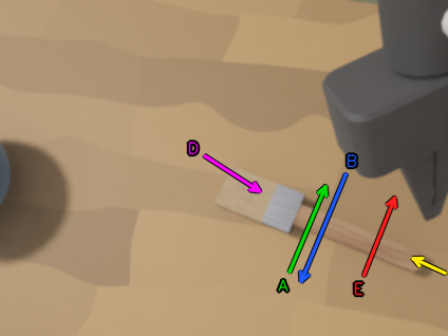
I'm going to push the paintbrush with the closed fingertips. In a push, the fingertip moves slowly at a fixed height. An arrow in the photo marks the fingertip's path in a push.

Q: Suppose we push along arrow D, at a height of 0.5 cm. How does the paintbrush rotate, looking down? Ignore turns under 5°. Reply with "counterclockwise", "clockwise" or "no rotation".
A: no rotation
